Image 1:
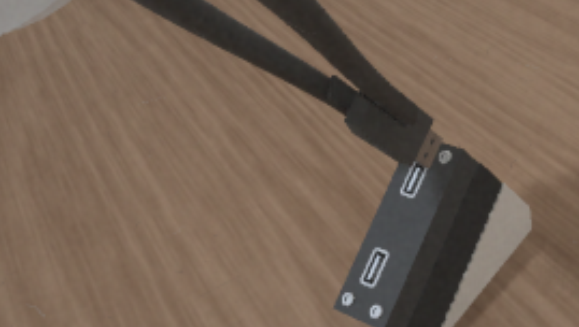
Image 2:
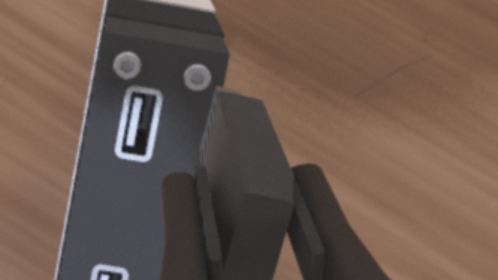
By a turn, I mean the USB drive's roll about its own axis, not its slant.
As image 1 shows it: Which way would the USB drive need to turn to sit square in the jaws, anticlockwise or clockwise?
anticlockwise
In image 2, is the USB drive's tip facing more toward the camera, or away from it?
away
